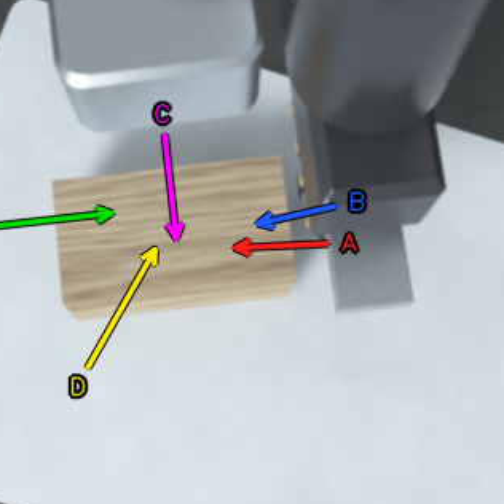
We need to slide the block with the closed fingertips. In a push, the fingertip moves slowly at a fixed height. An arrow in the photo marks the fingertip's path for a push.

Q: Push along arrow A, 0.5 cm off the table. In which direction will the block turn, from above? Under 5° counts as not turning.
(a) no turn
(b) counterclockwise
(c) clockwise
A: a
